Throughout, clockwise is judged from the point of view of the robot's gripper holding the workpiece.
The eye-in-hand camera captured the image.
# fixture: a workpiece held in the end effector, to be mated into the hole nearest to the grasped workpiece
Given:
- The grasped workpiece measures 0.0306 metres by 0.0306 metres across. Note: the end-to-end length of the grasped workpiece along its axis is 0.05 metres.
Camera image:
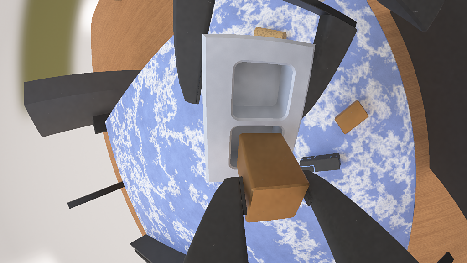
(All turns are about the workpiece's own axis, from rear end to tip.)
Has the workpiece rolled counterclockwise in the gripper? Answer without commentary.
No
